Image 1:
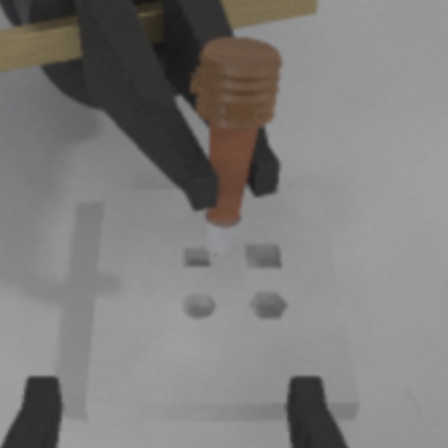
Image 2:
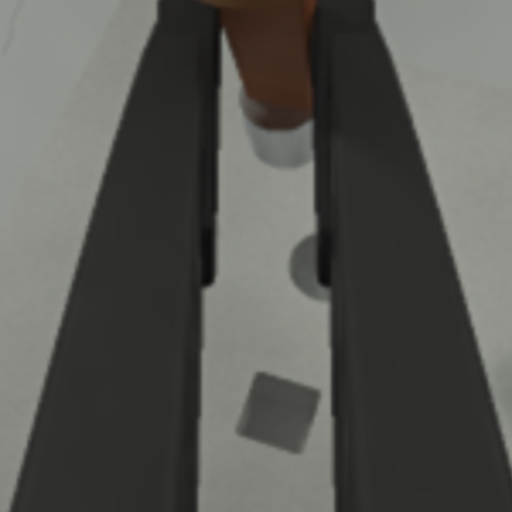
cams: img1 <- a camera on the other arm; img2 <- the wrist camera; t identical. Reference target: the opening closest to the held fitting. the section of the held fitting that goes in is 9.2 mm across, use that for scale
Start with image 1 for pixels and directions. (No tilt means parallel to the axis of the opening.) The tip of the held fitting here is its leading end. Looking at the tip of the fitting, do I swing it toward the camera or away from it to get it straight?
Away
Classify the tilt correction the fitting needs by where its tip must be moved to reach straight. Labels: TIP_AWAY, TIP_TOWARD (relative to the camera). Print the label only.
TIP_AWAY
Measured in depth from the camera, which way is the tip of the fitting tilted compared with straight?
Toward the camera
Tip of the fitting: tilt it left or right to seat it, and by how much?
Right by 4°
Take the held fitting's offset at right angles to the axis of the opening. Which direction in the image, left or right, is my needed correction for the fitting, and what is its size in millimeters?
Left, 5.4 mm
